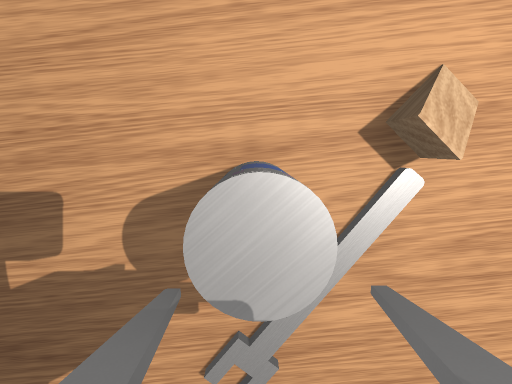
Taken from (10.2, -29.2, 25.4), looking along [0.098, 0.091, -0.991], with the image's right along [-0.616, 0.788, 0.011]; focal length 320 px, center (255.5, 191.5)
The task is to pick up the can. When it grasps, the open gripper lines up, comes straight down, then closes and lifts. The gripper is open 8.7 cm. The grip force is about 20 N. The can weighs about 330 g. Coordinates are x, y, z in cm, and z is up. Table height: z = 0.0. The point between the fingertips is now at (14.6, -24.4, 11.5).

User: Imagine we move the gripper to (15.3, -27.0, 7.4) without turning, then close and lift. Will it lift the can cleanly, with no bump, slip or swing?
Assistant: No.

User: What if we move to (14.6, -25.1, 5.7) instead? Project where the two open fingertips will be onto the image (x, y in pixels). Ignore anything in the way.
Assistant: (192, 245) and (329, 243)

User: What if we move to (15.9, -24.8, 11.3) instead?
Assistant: (157, 305) and (344, 302)

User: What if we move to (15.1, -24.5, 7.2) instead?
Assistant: (191, 264) and (338, 262)

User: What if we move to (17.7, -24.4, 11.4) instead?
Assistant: (142, 340) and (327, 337)
